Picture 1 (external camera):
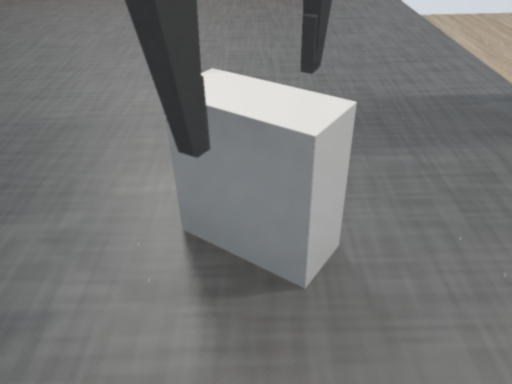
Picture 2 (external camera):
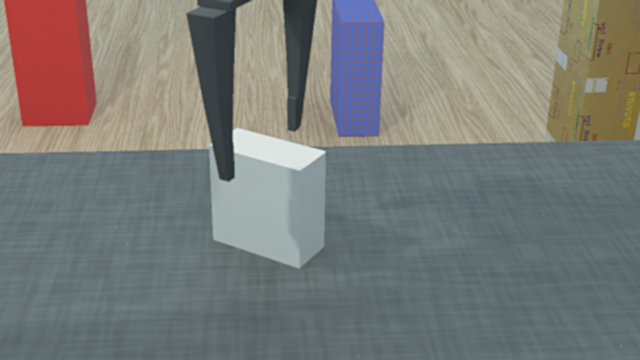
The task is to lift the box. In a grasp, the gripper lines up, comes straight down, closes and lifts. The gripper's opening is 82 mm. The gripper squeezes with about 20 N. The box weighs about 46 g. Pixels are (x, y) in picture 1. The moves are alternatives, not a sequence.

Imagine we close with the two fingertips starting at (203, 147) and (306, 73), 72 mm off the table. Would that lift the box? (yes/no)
yes

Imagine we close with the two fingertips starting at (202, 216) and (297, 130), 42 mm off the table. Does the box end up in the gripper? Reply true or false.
true

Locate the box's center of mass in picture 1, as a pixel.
(257, 174)

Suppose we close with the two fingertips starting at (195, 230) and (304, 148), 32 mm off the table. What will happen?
It's held firmly, and lifts cleanly.

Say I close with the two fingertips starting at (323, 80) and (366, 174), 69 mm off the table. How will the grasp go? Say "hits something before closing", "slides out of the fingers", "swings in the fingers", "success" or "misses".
slides out of the fingers

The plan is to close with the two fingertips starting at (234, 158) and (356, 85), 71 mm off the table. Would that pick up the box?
Yes.

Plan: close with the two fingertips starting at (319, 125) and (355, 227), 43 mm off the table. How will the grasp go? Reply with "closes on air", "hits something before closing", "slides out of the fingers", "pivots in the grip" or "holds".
slides out of the fingers

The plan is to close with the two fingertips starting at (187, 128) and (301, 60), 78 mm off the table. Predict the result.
The fingers miss it, and close on air.

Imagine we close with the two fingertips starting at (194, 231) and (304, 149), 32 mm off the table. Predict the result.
It's held firmly, and lifts cleanly.

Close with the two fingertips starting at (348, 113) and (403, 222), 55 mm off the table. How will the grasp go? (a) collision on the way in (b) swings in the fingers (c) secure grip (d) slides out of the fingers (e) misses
e
